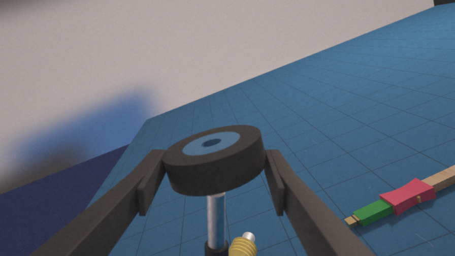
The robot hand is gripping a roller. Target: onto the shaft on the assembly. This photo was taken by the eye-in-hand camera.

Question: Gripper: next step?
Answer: Tilt the roller's back end 14 deg right, pivoting on its leading end. Move the roller 1.6 mm left and 4.8 mm to the far side. Then guide it straight on.

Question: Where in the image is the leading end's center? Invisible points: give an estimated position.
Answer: (219, 171)

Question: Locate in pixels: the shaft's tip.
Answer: (215, 192)

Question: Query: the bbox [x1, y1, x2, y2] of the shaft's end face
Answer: [206, 188, 225, 197]

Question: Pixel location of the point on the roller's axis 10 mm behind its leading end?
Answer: (213, 151)

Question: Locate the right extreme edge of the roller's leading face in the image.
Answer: (266, 159)

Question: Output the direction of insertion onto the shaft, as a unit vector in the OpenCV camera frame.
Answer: [0.00, 0.96, 0.27]

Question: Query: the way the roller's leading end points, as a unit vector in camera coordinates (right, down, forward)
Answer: [0.24, 0.93, 0.27]

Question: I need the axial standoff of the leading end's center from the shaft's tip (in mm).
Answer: 13.9 mm

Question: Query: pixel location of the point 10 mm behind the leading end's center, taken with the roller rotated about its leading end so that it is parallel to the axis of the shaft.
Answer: (218, 151)

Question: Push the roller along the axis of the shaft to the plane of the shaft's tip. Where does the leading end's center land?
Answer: (219, 197)
